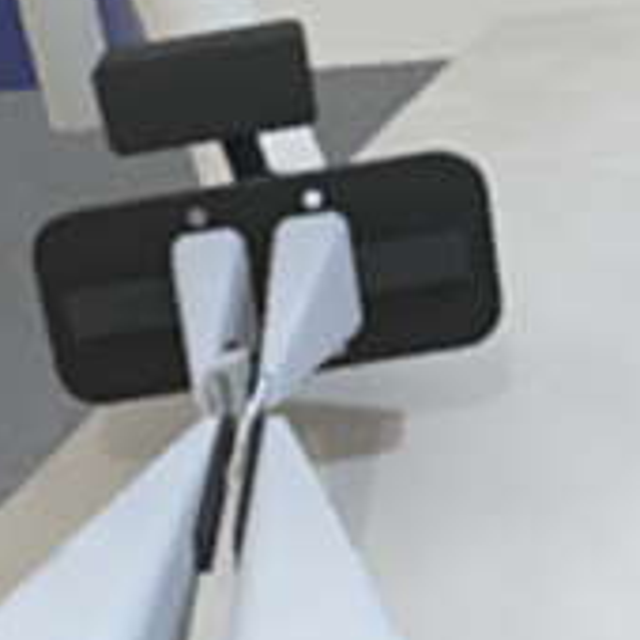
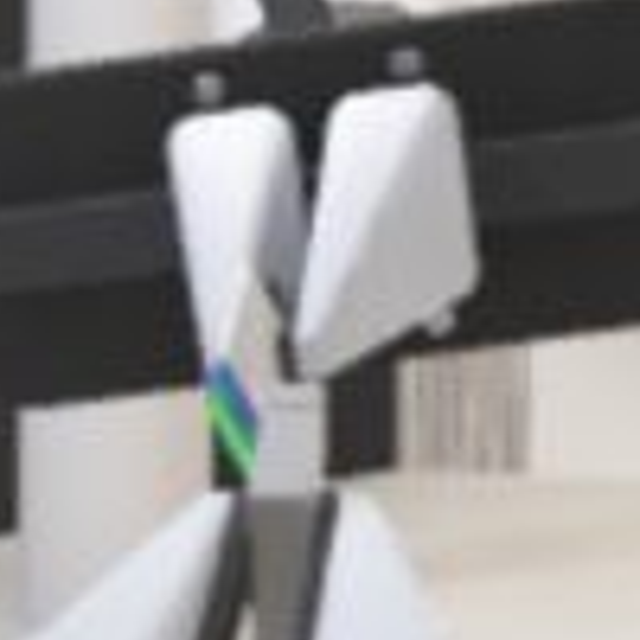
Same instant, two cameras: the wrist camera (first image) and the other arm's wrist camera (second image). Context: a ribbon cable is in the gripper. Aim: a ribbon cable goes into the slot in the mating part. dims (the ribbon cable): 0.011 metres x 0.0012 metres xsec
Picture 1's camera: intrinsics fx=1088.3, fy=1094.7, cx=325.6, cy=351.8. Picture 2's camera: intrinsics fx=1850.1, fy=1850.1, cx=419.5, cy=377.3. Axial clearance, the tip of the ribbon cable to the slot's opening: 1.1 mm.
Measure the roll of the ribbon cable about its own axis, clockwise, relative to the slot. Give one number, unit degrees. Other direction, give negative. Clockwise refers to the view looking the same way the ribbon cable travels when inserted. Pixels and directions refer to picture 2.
27

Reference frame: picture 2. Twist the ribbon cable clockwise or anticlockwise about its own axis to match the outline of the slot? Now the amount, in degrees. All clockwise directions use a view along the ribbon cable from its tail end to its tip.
Anticlockwise, 27°

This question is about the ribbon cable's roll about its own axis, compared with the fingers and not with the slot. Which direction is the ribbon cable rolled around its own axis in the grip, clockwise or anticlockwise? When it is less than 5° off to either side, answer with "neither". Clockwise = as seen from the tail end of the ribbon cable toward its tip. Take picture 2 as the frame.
Clockwise

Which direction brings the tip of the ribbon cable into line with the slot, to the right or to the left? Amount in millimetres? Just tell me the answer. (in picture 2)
Right, 5.8 mm

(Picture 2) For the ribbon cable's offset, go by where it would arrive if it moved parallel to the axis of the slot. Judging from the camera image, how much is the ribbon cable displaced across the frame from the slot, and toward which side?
5.8 mm toward the left
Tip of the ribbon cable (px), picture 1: (260, 401)
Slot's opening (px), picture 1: (228, 408)
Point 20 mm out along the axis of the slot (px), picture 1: (214, 428)
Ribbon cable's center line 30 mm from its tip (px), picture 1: (245, 433)
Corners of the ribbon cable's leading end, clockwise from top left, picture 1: (266, 370), (273, 372), (254, 433), (247, 431)
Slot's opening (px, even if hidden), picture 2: (297, 455)
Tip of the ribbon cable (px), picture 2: (237, 446)
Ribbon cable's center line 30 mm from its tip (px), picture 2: (262, 333)
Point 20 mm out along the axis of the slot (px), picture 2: (309, 374)
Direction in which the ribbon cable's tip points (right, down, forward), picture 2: [0.00, 0.38, -0.92]
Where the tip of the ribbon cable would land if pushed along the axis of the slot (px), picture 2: (236, 451)
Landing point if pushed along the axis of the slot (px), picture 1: (260, 400)
